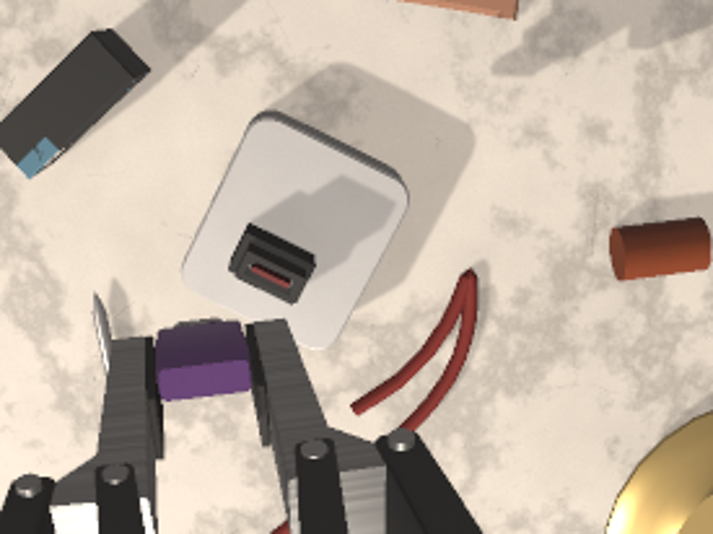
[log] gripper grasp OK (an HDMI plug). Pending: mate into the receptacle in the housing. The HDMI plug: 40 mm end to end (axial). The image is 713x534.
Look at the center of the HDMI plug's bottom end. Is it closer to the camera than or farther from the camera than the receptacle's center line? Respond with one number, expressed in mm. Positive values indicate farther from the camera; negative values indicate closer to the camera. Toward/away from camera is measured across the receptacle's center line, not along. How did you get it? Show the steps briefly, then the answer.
Tip at (198, 328), receptacle at (270, 278)
Gap along the axis ≈ 33.7 mm
Pushed straight in, it lands at (211, 288)
Its miss has a component of 22.3 px farther from the camera
Scale that way ≈ 3.52 px/mm
Offset = 22.3 / 3.52 = 6.3 mm
Final answer: 6.3

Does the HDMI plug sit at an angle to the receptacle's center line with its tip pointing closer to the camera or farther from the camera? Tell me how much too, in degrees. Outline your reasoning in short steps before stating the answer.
Tip at (198, 328)
30 mm back along its center line: (203, 366)
If it were straight, that would be at (183, 374)
The difference has a component of 12.2 px closer to the camera
At about 4.39 px/mm, that's 12.2 / 4.39 = 2.8 mm
Its rear end leans asin(2.8 / 30) = 5° that way, so its tip points farther from the camera
Final answer: 5° farther

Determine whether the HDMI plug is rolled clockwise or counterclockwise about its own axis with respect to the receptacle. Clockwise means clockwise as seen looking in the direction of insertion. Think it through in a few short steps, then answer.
Across its tip, its midline runs from (169, 332) to (227, 324)
Matched to the receptacle, that would run from (172, 316) to (224, 340)
So it's rolled about 32° counterclockwise
Final answer: Counterclockwise

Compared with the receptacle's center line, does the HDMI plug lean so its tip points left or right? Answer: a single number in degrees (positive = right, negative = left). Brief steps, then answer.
Tip at (198, 328)
30 mm back along its center line: (203, 366)
If it were straight, that would be at (183, 374)
The difference has a component of 17.3 px right
At about 4.75 px/mm, that's 17.3 / 4.75 = 3.6 mm
Its rear end leans asin(3.6 / 30) = 7° that way, so its tip points left
Final answer: -7
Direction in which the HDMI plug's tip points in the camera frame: [0.03, -0.22, 0.98]
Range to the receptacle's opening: 26.1 cm
